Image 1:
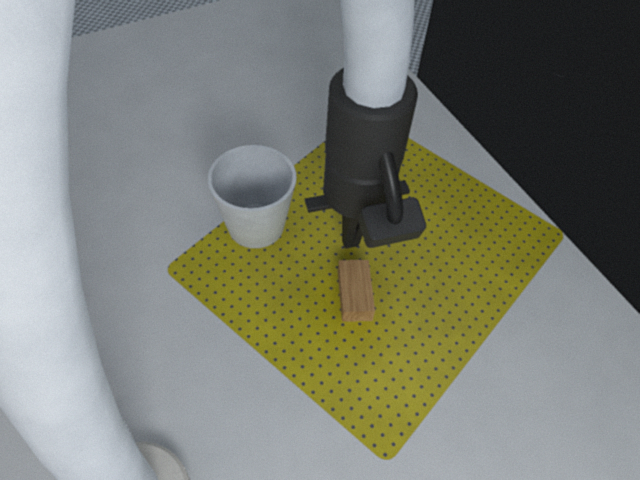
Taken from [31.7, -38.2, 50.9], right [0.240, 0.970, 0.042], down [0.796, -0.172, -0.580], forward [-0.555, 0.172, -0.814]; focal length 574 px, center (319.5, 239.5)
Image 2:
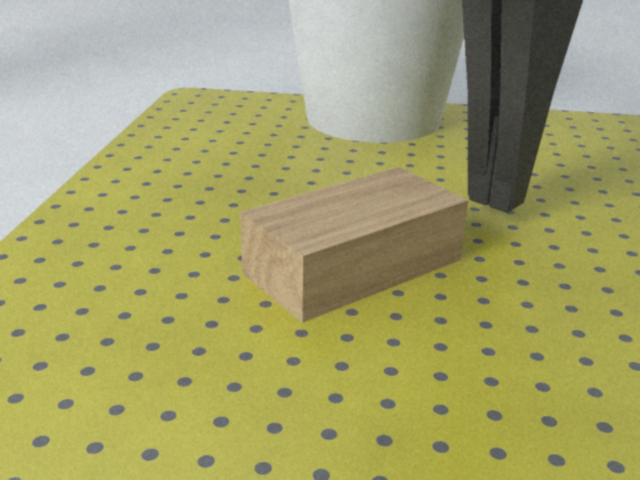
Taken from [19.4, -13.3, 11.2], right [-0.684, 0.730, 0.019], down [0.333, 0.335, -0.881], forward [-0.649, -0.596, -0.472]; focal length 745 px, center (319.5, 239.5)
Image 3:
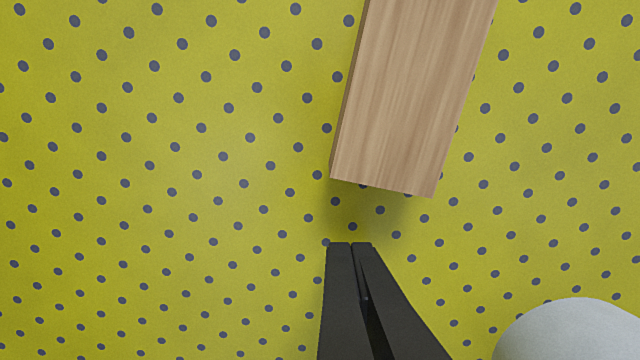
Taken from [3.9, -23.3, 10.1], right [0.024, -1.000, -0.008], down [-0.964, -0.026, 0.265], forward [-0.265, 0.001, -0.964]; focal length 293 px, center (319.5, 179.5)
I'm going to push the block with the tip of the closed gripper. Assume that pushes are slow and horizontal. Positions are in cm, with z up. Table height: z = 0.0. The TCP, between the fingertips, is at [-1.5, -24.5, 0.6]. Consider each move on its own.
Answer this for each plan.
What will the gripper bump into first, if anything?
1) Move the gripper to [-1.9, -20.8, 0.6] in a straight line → Nothing
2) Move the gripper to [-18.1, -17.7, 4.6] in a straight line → Nothing
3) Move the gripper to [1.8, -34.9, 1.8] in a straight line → Nothing
